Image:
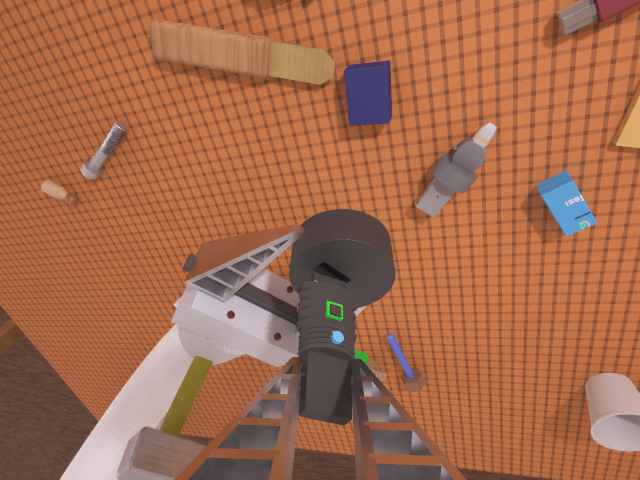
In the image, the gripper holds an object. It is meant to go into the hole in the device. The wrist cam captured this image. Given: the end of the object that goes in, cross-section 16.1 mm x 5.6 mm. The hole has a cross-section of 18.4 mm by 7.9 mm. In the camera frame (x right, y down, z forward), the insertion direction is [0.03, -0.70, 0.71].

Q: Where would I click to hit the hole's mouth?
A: (332, 274)
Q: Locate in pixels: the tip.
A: (328, 280)
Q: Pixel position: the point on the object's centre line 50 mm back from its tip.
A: (326, 380)
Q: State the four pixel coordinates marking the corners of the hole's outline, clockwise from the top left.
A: (312, 269), (323, 261), (351, 280), (340, 287)
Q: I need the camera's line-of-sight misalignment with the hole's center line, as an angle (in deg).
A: 49°
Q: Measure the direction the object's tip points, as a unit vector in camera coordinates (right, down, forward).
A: [0.03, -0.70, 0.71]
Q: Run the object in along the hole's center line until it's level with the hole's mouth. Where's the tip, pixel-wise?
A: (328, 277)
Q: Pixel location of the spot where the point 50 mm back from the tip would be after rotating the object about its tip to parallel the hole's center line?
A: (326, 380)
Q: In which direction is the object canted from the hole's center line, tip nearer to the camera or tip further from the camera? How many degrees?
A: 0°
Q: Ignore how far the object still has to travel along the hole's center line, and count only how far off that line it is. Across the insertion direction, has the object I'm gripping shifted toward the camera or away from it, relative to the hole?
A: It has shifted away from the camera.
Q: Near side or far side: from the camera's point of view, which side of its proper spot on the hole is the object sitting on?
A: Far side
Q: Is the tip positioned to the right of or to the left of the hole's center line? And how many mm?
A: left, 1.9 mm
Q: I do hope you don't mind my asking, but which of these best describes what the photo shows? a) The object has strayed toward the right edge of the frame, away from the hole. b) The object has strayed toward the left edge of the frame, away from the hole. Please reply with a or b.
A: b
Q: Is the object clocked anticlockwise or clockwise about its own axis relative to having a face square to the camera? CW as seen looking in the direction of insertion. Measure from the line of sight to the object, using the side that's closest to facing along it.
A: clockwise
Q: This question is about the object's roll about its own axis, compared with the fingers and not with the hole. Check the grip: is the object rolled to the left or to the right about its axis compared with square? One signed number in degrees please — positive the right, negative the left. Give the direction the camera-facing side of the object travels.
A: +24
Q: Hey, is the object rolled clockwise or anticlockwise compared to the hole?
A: anticlockwise
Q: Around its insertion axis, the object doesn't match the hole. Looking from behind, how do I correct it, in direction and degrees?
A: Clockwise by 19°
